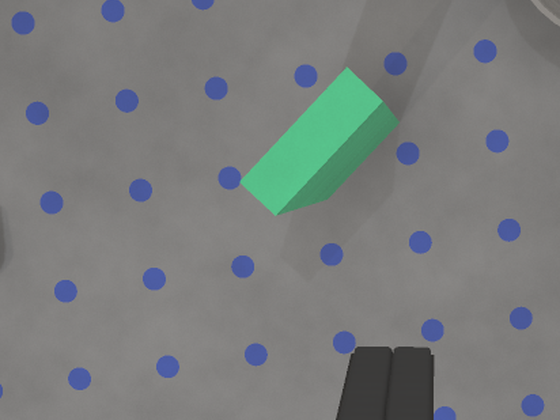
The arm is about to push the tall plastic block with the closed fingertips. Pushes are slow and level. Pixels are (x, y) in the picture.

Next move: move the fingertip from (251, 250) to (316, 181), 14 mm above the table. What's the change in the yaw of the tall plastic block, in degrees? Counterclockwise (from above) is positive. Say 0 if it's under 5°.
0
